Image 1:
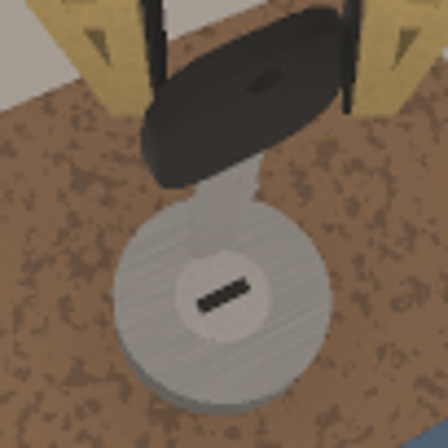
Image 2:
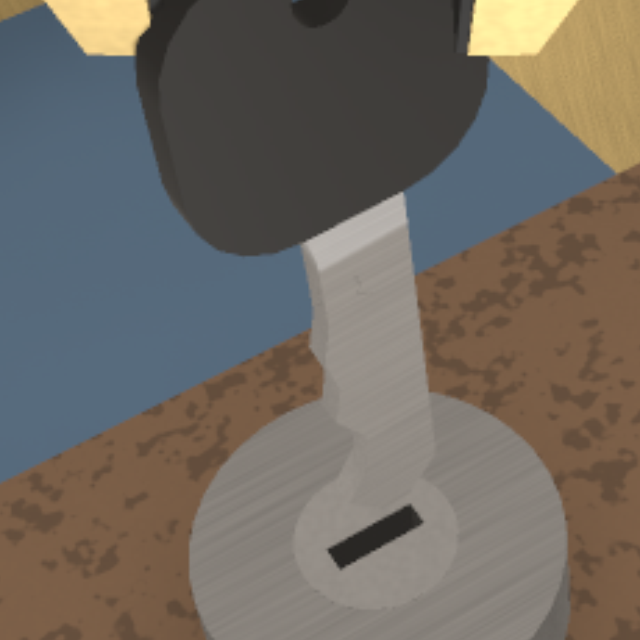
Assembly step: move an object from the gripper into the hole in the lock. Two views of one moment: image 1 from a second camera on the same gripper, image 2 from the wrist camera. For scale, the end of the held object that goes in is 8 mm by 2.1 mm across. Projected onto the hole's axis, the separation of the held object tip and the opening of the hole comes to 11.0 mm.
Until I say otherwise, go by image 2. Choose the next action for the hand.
Roll the object 2.0° clockwise, as seen from its tail end. Shift the object 1.7 mm to the left and 3.8 mm further from the camera. Then push it straight in.
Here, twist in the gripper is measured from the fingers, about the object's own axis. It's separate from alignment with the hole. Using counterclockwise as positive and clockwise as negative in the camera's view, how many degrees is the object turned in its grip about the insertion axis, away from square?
+31.2°
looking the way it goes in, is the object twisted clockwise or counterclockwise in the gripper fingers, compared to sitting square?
counterclockwise
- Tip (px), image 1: [214, 246]
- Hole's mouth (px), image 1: [223, 295]
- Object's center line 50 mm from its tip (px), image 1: [257, 63]
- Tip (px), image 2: [389, 492]
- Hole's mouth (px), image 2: [375, 536]
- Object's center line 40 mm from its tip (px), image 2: [326, 102]
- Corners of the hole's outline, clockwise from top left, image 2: [326, 549], [410, 503], [424, 523], [340, 570]
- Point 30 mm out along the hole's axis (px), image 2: [333, 293]
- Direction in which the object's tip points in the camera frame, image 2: [0.12, 0.74, 0.66]
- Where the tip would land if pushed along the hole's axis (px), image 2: [401, 571]
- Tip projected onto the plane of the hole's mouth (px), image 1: [209, 271]
